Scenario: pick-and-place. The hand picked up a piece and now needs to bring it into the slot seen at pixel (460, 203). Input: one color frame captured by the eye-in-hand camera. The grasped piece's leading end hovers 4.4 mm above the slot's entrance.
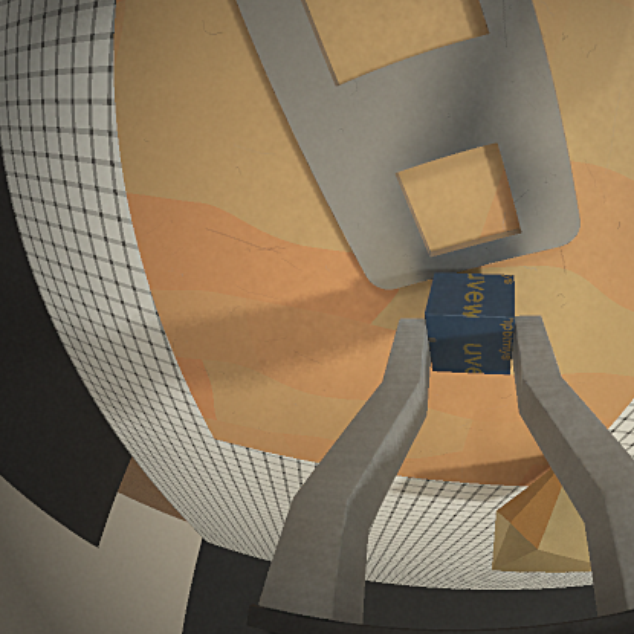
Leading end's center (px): [474, 303]
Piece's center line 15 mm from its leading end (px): [471, 330]
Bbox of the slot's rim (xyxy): [394, 142, 521, 257]
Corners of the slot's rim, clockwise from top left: [394, 173], [497, 142], [521, 233], [430, 257]
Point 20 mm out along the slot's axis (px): [460, 230]
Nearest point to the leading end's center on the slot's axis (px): [460, 208]
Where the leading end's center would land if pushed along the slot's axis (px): [474, 296]
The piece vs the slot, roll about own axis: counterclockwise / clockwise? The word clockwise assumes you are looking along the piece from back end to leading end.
Clockwise
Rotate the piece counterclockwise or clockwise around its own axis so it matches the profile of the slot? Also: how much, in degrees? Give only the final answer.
16° counterclockwise
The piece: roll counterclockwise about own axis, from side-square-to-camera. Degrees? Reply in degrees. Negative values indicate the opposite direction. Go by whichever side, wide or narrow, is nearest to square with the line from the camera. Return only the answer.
5
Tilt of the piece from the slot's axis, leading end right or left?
Right
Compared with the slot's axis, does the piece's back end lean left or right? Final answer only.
Left
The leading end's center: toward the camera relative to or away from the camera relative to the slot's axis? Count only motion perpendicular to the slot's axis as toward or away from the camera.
Away
